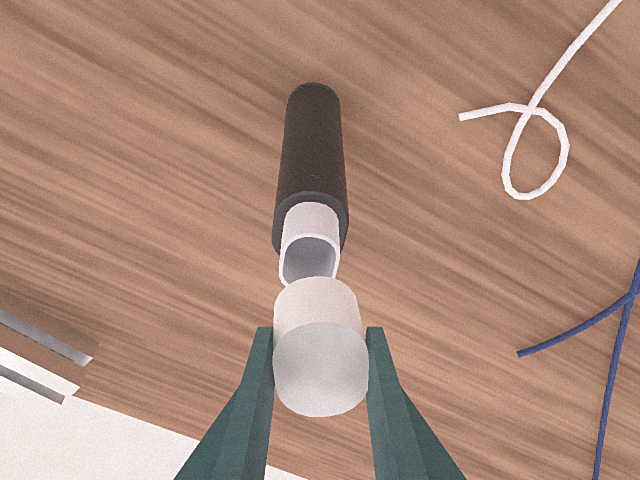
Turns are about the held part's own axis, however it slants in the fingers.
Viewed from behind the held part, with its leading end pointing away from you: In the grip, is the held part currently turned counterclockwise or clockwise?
Counterclockwise
